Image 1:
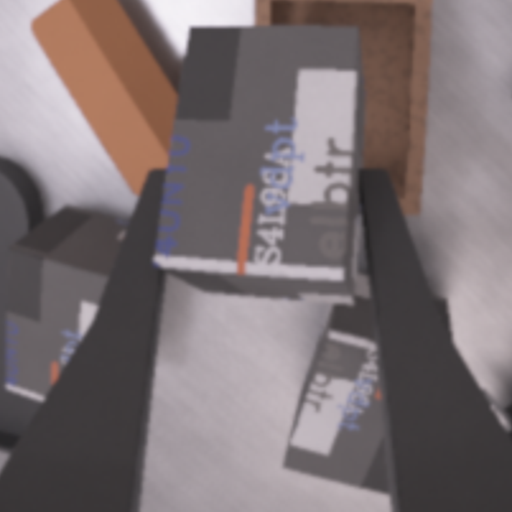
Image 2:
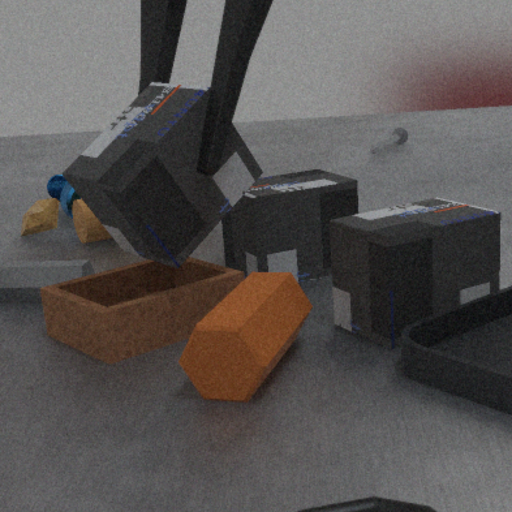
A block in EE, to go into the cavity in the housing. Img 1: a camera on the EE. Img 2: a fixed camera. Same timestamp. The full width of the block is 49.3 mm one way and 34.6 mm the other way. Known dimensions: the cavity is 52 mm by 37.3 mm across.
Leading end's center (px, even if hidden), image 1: (287, 196)
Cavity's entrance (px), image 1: (339, 100)
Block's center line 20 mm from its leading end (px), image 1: (275, 172)
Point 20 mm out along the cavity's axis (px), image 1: (333, 116)
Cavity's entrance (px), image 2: (142, 280)
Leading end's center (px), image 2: (193, 213)
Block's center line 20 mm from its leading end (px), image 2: (164, 173)
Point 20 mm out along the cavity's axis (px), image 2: (135, 227)
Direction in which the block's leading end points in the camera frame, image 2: [0.45, 0.63, 0.64]
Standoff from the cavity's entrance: 23.0 mm
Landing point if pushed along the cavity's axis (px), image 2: (199, 272)
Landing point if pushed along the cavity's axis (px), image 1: (300, 169)

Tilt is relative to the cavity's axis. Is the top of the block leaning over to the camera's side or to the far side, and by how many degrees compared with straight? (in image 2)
To the camera's side, 20.2 degrees.

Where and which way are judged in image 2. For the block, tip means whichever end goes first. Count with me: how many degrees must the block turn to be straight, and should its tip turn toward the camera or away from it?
20.2 degrees, toward the camera.

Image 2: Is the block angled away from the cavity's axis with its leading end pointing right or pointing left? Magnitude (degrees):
26.4° right

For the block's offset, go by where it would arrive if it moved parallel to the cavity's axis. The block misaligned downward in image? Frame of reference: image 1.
Yes
